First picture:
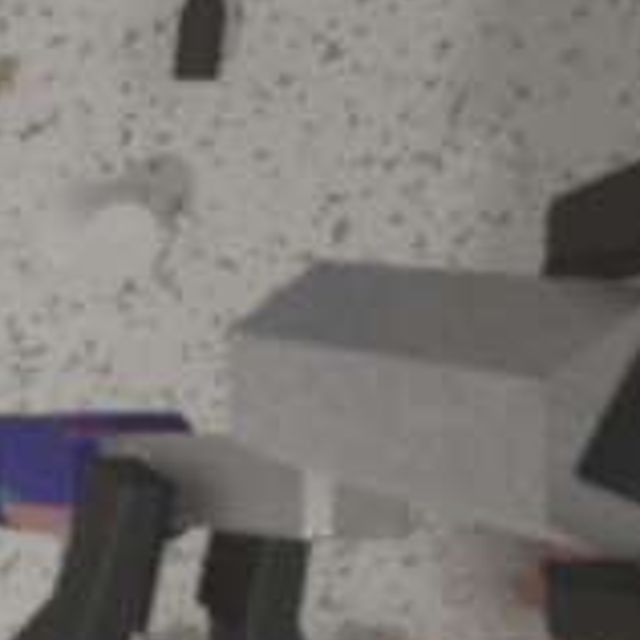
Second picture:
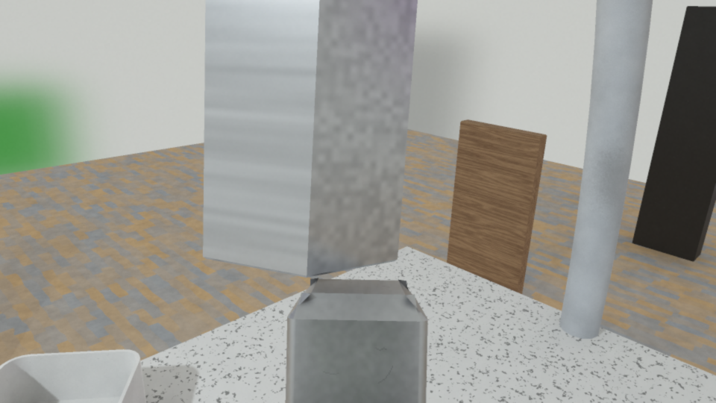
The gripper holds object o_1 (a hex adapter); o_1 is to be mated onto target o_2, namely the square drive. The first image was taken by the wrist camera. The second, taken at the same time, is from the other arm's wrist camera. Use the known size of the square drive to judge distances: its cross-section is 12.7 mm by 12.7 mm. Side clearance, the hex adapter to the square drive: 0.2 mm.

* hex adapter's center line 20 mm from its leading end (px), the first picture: (459, 394)
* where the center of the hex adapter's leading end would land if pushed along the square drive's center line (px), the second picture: (300, 267)
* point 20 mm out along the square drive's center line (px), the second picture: (362, 87)
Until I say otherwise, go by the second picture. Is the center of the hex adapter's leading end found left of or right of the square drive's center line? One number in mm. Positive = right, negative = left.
-6.5
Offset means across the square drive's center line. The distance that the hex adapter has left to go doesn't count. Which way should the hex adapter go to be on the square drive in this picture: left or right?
right
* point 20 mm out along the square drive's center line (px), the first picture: (505, 494)
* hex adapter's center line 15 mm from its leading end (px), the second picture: (305, 126)
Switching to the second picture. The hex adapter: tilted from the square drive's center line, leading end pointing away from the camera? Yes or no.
yes
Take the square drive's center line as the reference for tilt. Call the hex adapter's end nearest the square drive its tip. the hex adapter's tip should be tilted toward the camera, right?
yes
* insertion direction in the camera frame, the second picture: [-0.02, 1.00, 0.00]
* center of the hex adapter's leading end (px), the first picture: (321, 369)
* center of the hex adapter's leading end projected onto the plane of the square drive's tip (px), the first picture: (305, 370)
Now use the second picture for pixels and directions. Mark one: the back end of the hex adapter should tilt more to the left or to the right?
left
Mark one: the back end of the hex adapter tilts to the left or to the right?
right
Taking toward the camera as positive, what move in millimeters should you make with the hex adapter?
14.1 mm
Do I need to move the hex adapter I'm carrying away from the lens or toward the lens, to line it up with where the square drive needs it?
I need to move it toward the lens.
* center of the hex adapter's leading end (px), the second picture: (300, 245)
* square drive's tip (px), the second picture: (358, 286)
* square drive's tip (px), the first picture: (368, 487)
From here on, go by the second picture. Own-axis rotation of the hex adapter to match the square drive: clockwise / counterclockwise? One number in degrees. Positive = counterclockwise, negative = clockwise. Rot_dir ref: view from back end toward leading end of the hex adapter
21
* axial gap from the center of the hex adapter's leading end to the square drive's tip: 2.7 mm
